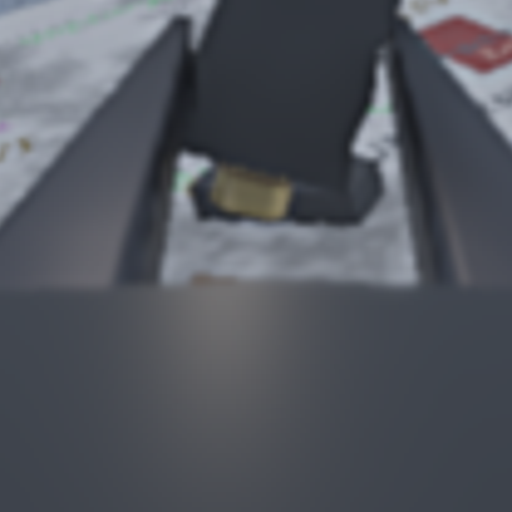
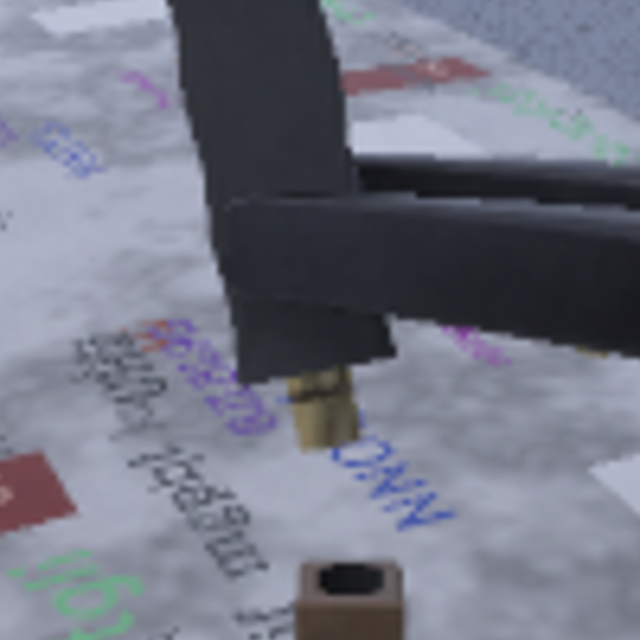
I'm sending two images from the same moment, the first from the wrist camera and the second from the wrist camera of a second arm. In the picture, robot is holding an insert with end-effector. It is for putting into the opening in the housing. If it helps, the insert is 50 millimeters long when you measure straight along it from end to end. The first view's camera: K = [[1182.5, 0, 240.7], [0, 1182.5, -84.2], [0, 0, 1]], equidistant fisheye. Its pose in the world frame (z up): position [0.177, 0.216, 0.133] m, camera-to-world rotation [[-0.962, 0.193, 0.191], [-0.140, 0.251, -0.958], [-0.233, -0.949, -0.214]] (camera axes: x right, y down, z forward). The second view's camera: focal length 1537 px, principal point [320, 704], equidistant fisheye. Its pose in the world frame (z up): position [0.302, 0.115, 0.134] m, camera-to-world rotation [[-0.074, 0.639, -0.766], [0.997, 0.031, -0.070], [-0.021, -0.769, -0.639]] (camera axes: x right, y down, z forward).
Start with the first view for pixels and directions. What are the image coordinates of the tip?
[246, 207]
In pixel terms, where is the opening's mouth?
[237, 294]
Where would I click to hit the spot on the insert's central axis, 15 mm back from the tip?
[283, 72]
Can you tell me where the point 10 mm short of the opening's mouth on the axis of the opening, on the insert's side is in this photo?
[244, 214]
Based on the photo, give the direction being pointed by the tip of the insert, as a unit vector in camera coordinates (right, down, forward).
[-0.25, 0.97, 0.08]
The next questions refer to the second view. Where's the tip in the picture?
[331, 446]
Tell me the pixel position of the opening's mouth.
[350, 579]
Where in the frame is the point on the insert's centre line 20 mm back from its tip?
[278, 177]
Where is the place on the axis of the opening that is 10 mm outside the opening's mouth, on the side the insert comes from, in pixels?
[349, 448]
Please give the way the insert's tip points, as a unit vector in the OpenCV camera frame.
[0.19, 0.96, 0.21]
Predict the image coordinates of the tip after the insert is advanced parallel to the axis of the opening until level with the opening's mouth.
[332, 578]
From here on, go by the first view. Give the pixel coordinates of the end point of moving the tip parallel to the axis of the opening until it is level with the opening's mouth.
[240, 288]
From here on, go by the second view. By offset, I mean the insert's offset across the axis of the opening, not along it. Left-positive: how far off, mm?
1 mm
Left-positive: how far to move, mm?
-1 mm
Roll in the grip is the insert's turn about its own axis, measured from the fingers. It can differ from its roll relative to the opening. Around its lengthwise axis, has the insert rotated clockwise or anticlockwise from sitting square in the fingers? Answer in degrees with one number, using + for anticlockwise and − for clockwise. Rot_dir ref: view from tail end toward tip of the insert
2
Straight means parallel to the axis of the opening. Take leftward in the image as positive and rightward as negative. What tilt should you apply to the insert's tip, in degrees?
10°
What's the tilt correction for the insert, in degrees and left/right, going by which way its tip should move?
10° left
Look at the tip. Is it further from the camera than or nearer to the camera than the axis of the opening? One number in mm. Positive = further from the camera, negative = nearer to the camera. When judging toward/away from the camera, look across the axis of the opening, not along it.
0
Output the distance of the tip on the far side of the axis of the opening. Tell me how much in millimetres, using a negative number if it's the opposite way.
0
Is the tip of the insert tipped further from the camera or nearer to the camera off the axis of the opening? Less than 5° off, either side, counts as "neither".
nearer
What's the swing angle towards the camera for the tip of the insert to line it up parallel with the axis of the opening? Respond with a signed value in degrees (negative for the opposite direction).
-10
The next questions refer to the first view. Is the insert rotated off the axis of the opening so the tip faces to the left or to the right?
left
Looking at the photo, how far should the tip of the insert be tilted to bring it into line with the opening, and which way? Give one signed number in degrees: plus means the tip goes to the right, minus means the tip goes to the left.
10°
